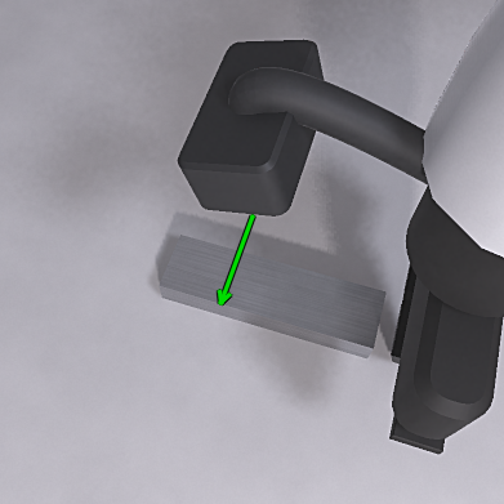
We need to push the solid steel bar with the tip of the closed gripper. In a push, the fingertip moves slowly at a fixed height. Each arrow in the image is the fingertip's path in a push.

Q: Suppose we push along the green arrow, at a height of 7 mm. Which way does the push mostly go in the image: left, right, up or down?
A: down

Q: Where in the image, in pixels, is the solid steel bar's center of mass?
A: [271, 295]

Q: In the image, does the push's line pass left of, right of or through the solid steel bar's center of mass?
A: Left of it

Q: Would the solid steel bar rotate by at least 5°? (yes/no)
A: yes
